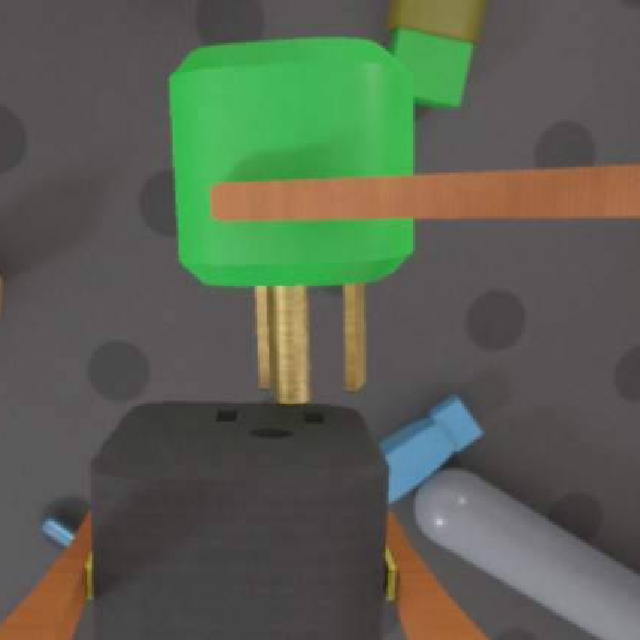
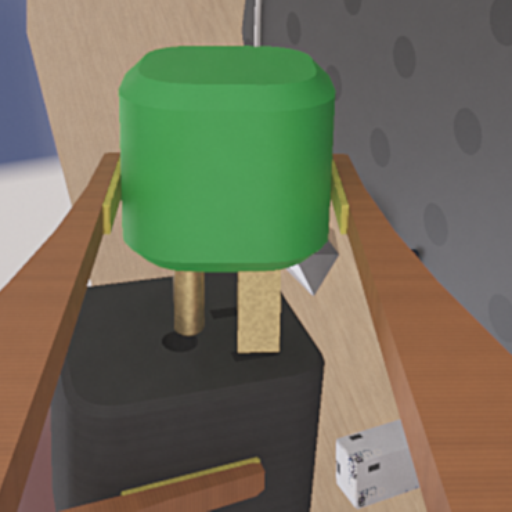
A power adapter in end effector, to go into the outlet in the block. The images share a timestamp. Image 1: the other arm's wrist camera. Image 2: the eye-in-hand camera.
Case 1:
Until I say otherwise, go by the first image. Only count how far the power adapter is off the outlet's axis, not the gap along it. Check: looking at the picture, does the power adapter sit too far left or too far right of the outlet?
Too far right

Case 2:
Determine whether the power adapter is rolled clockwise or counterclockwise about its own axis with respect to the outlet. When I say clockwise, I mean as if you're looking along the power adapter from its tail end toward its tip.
clockwise

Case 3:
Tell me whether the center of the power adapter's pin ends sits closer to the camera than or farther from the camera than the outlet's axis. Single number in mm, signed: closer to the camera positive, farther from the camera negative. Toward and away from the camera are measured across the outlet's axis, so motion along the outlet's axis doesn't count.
-0.5

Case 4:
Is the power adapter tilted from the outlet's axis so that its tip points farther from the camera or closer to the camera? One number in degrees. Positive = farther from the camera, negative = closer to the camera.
+1

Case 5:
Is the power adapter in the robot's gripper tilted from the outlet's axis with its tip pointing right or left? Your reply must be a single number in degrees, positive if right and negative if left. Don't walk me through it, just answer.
+3

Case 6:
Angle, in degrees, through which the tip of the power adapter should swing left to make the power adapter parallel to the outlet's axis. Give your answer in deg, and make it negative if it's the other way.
+3

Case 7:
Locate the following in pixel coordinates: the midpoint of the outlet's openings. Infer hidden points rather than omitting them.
(270, 424)

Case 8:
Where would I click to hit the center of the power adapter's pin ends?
(303, 394)

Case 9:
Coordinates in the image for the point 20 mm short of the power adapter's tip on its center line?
(299, 249)

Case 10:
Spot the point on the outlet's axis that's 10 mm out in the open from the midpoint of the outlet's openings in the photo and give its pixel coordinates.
(271, 353)

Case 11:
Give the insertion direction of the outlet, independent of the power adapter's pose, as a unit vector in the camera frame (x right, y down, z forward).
[-0.02, 0.97, 0.23]

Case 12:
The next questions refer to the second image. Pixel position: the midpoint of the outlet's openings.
(214, 336)

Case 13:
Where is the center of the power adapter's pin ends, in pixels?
(225, 329)

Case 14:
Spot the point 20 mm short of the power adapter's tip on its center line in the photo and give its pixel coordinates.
(226, 216)

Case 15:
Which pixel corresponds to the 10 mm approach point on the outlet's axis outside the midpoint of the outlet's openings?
(216, 284)

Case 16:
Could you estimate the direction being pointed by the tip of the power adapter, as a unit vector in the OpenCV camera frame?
[-0.02, 0.96, 0.28]

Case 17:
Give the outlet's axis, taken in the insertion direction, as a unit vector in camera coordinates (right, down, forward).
[-0.07, 0.95, 0.32]

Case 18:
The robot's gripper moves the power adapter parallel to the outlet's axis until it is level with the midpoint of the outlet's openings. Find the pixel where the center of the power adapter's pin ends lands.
(224, 351)

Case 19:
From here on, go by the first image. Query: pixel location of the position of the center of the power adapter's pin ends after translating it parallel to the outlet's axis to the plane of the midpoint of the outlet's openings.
(303, 423)

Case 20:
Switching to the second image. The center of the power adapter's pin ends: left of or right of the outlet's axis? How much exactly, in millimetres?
1.8 mm right
